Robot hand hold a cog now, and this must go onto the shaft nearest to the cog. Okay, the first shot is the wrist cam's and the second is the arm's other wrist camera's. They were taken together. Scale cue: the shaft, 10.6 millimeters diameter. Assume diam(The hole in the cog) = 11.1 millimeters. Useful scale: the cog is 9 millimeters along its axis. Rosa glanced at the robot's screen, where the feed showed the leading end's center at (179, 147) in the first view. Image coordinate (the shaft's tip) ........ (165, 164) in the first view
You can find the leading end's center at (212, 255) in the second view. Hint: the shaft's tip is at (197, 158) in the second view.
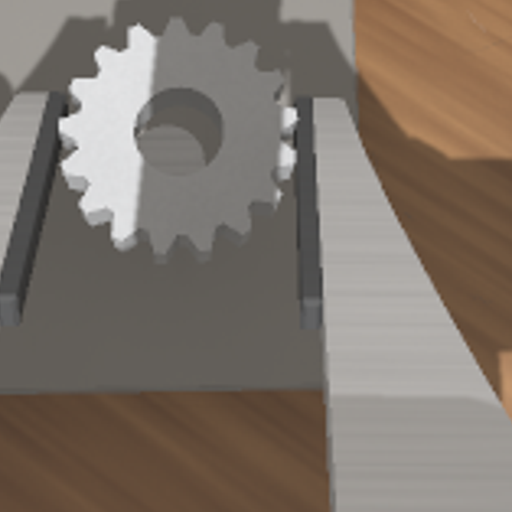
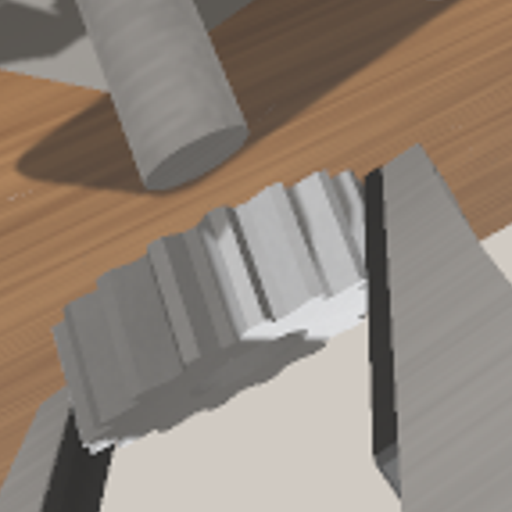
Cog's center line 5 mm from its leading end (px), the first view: (179, 138)
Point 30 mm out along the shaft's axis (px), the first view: (150, 104)
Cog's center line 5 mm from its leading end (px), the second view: (232, 314)
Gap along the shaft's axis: 8 mm
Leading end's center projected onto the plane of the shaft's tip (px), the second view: (180, 172)
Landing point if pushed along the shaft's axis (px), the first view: (182, 161)

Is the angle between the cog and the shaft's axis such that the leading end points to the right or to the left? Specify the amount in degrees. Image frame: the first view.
2.6° left

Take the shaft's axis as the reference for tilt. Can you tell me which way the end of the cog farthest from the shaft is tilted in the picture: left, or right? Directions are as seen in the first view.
Right

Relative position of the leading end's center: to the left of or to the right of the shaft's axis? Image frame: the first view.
Right

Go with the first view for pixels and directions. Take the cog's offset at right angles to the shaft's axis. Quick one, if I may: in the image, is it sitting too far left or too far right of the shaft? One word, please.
right

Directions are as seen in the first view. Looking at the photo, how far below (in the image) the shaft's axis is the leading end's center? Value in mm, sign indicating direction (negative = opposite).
0

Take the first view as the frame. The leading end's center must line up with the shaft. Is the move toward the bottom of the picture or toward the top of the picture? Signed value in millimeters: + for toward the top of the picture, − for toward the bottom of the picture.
0
